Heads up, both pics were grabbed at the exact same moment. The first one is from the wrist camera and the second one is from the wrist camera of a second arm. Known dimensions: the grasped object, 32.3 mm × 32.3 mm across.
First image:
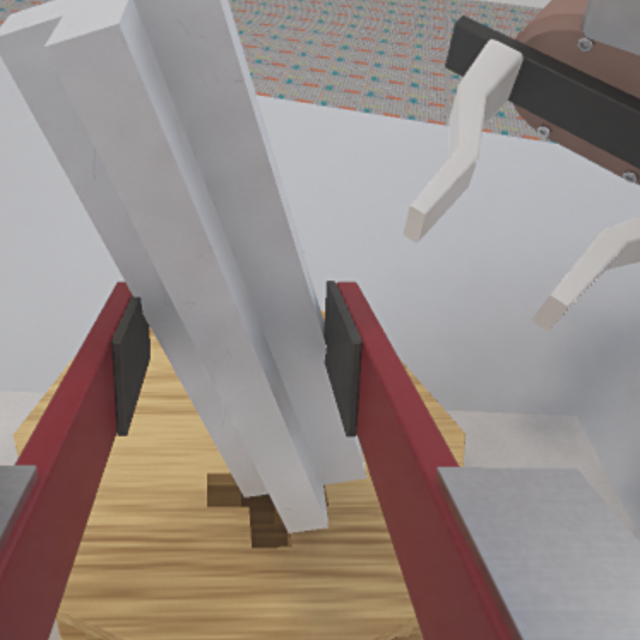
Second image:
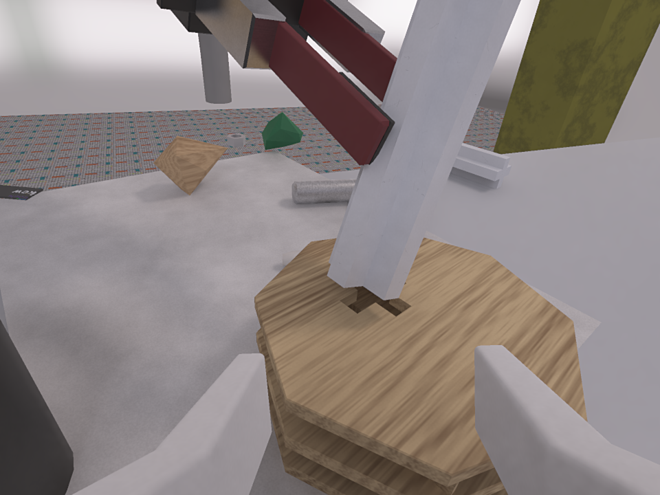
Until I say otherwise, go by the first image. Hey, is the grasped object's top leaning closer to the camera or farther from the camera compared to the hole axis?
closer
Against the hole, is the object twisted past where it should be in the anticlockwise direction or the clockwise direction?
clockwise
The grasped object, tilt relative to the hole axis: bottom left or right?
right
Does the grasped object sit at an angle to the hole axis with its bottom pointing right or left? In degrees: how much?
right, 19°
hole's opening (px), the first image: [266, 489]
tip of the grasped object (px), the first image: [303, 470]
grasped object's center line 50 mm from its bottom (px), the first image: [251, 347]
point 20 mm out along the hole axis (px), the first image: [273, 445]
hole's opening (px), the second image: [374, 291]
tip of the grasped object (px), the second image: [362, 279]
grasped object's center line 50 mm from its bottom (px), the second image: [406, 161]
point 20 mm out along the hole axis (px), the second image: [380, 253]
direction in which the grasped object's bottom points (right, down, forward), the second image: [-0.31, 0.91, 0.29]
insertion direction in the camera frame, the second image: [-0.07, 0.84, 0.54]
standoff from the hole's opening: 10.1 mm
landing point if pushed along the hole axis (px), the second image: [359, 298]
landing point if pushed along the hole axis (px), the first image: [298, 492]
